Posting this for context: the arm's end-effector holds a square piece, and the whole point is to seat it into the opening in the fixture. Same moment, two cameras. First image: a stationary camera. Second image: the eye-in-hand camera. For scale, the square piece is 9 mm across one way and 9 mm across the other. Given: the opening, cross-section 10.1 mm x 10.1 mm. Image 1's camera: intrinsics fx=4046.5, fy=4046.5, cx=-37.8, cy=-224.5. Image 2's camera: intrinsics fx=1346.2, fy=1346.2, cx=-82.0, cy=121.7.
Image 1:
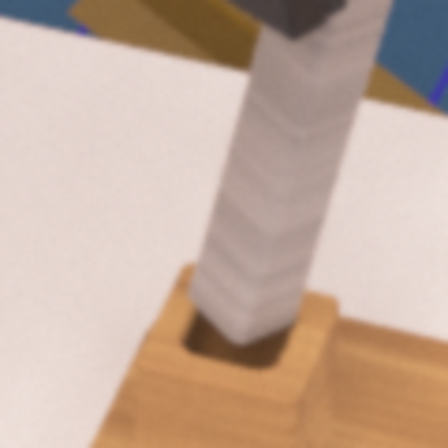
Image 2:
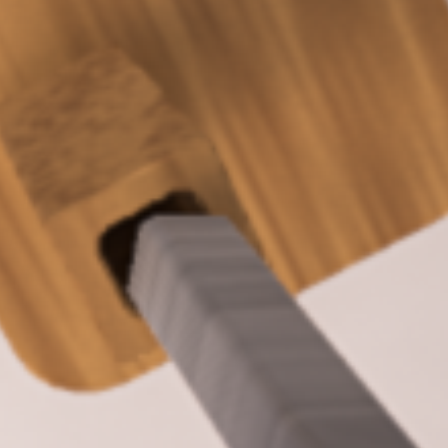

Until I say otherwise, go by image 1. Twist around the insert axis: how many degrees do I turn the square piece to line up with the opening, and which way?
33°, counterclockwise

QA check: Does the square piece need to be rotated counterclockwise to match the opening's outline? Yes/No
Yes

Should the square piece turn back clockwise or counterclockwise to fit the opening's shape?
counterclockwise

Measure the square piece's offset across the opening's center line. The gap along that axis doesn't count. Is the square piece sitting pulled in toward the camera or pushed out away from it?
Pushed out away from the camera, 1 mm.

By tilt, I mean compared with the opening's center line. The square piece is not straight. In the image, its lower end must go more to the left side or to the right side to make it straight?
right
